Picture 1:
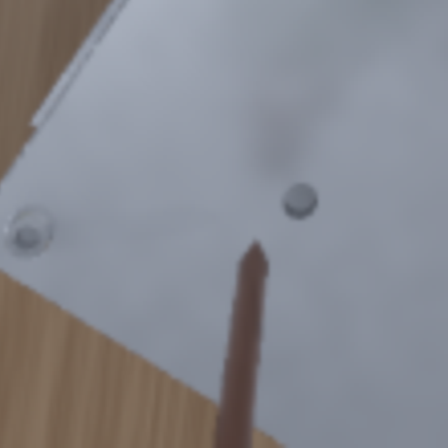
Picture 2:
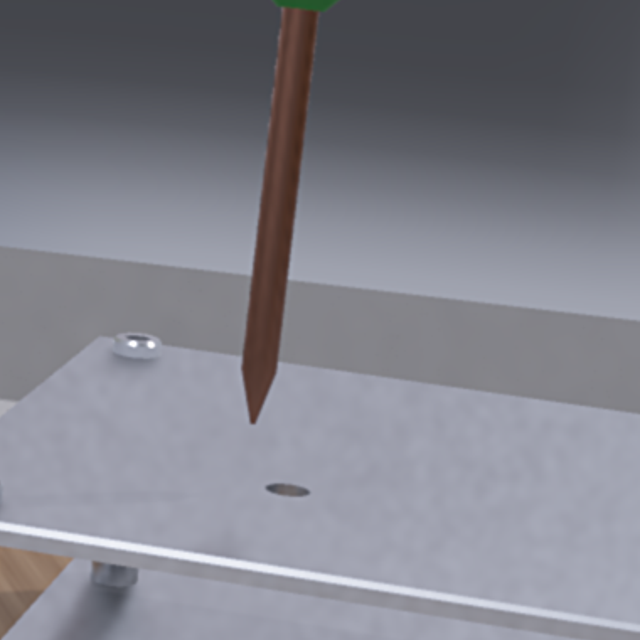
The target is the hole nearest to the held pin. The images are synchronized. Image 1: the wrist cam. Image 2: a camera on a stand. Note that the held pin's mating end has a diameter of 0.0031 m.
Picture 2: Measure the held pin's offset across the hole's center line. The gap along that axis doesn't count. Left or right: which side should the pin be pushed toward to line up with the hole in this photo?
right
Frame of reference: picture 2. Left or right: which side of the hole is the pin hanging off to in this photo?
left
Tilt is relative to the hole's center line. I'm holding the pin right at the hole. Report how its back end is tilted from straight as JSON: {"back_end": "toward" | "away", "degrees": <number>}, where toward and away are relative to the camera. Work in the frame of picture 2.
{"back_end": "away", "degrees": 5}
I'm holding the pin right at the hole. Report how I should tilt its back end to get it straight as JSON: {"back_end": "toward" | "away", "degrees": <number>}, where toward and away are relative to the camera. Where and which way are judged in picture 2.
{"back_end": "toward", "degrees": 5}
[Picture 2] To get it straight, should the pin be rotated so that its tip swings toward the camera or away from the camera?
Away from the camera
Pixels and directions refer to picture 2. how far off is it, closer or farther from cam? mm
closer, 2 mm
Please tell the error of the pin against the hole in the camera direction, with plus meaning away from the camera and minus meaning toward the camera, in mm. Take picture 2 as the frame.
-2 mm
